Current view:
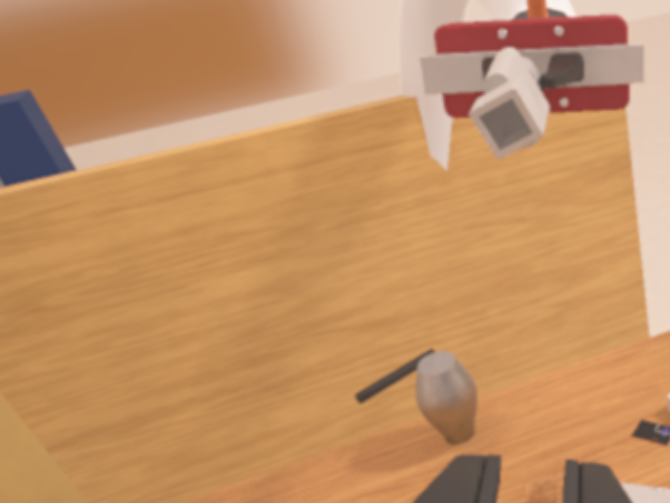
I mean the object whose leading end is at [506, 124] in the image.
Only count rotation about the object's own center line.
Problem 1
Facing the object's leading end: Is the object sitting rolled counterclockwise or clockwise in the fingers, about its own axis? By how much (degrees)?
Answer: Counterclockwise, 26°
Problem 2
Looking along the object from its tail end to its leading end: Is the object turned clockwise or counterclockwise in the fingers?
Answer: Clockwise
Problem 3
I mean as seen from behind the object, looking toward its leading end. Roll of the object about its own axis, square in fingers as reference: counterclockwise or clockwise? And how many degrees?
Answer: Clockwise, 26°
